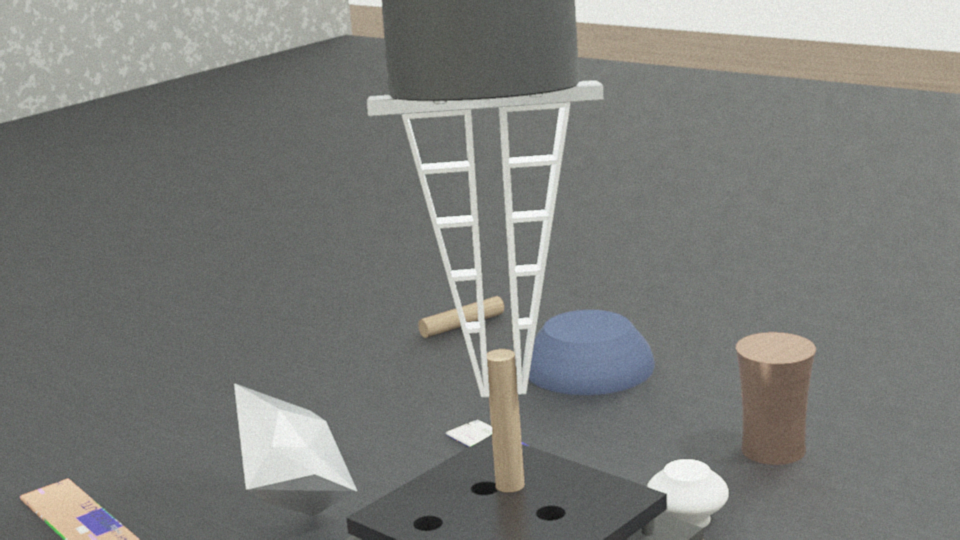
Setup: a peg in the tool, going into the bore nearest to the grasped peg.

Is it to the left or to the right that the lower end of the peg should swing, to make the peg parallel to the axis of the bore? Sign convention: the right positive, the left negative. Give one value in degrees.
-1
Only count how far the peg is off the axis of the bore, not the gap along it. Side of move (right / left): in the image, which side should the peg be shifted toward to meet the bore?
Left
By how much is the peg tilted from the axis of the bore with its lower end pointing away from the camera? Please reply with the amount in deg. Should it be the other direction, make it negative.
-1
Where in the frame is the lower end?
(510, 485)
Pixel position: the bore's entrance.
(484, 488)
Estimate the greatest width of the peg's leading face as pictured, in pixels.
28 px
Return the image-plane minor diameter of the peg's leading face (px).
13 px
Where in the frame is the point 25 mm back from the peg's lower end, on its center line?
(505, 428)
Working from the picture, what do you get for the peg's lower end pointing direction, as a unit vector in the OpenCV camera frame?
[0.08, 0.94, 0.33]
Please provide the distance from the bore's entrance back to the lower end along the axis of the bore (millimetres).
0.3 mm
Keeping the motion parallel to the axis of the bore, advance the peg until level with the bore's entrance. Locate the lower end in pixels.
(510, 485)
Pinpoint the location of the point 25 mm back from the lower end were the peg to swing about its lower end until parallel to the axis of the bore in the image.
(507, 429)
